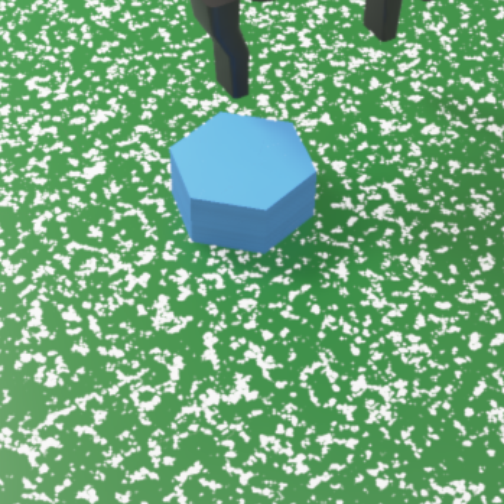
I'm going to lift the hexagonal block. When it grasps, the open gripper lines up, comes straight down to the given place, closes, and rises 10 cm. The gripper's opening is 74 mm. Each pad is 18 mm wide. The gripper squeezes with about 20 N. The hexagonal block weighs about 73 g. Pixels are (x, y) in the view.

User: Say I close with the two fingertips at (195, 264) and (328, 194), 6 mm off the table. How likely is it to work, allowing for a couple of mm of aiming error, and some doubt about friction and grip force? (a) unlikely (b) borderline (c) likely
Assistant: b
